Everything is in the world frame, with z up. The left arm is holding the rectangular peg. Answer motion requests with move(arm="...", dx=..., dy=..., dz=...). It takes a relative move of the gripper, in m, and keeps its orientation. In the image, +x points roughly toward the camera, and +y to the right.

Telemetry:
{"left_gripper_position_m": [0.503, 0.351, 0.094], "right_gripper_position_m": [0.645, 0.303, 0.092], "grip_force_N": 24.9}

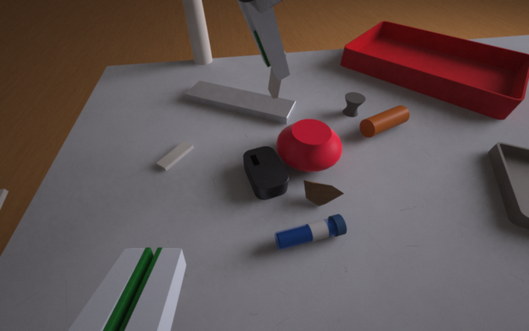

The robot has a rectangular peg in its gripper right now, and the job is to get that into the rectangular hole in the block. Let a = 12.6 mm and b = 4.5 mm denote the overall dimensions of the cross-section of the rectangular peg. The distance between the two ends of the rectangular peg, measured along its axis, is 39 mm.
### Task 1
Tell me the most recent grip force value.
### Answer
24.9 N

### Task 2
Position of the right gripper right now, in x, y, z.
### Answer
[0.645, 0.303, 0.092]
